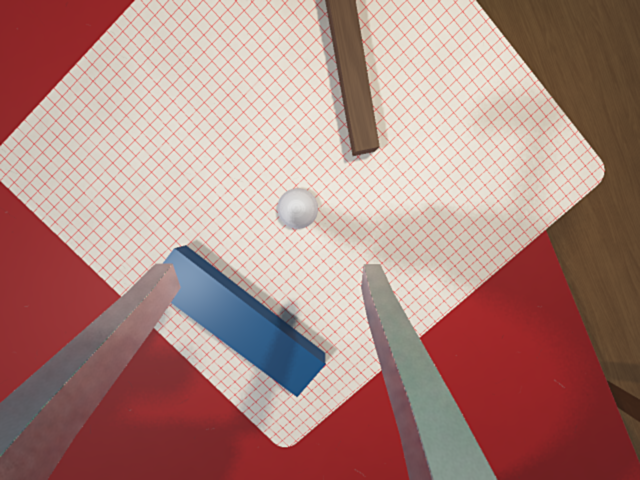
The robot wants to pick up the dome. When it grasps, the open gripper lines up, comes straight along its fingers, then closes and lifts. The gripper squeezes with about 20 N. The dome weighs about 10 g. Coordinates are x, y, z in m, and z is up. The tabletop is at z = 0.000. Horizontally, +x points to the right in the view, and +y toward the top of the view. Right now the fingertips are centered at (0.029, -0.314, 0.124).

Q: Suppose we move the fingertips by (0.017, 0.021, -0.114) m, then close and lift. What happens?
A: It slips out as the fingers close.

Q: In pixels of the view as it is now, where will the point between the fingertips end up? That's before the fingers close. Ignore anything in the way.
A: (308, 226)

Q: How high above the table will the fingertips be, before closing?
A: 0.010 m

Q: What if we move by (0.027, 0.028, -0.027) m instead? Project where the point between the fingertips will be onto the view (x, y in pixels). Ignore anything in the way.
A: (317, 223)

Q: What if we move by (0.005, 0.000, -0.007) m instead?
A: (281, 273)
